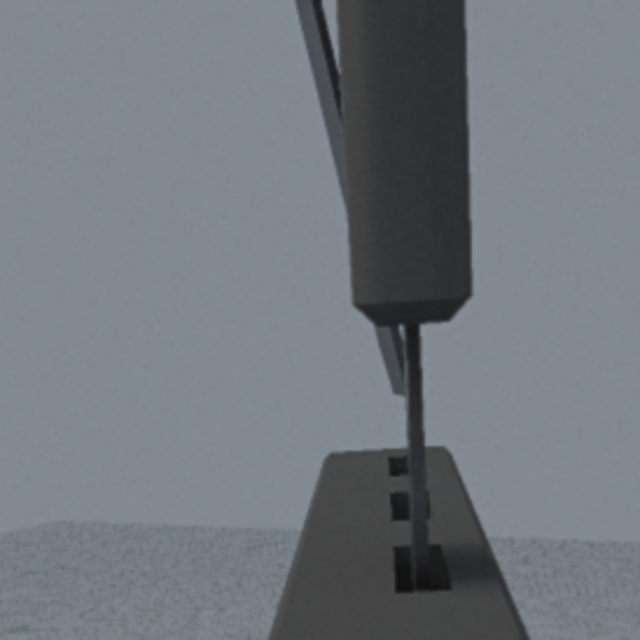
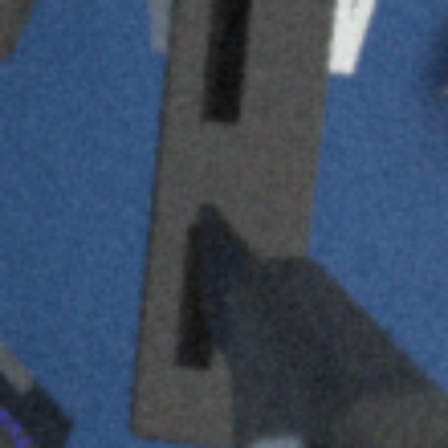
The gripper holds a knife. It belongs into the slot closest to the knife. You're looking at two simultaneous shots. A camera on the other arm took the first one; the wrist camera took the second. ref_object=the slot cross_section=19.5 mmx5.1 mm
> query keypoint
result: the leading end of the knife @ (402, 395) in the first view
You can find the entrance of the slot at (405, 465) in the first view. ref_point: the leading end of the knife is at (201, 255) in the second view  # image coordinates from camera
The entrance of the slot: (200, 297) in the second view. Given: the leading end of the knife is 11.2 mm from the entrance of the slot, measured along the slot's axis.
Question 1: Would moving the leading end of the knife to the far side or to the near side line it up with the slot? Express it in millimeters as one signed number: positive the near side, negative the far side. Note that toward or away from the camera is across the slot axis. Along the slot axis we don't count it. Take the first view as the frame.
-7.4
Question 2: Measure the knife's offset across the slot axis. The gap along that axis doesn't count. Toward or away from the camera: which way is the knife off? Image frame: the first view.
Toward the camera
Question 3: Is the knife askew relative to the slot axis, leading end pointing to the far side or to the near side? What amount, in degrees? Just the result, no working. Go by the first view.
Near side, 1 degree
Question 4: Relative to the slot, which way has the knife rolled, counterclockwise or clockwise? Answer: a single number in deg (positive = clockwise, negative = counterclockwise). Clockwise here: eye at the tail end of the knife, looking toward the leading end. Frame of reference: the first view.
-8
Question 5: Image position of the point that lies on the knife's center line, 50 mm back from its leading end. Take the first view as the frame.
(313, 25)
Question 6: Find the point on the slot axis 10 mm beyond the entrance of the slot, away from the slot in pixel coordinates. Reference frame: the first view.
(402, 398)
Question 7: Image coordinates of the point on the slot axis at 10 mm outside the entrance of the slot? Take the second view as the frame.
(195, 311)
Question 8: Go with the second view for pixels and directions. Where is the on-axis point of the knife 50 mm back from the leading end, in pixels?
(266, 348)
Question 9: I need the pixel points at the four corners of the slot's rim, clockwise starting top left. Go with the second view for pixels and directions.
(188, 222), (227, 226), (211, 371), (173, 366)
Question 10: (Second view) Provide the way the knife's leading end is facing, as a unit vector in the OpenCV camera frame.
[-0.12, -0.24, 0.96]
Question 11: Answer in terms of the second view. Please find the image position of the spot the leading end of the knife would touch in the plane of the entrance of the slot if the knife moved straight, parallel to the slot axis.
(207, 242)
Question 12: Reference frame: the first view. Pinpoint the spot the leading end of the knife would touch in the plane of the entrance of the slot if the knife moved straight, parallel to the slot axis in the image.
(405, 472)
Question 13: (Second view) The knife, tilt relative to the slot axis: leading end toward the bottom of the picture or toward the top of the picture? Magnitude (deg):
Up, 2 degrees
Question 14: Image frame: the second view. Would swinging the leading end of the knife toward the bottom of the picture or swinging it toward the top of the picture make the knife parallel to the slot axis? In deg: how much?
Down, 2 degrees
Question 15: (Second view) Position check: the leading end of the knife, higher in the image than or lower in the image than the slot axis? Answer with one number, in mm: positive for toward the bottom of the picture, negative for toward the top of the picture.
-7.4
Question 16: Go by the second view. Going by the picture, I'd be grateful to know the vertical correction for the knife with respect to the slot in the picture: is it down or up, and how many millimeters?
Down, 7.4 mm
